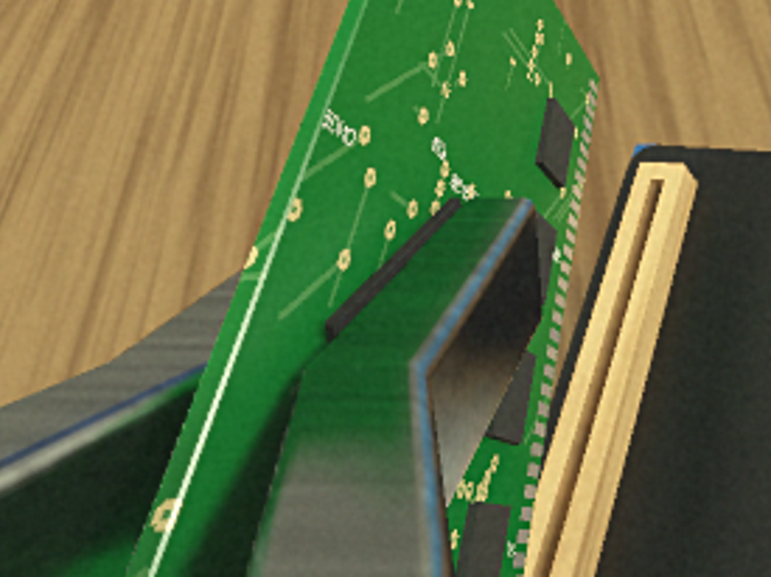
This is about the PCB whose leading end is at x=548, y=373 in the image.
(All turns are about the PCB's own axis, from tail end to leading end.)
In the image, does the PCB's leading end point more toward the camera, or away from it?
Away

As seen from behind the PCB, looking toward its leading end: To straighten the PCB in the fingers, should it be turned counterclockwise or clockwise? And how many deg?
5 deg clockwise

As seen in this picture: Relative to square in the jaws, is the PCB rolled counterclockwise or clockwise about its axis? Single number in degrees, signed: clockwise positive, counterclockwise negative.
-5
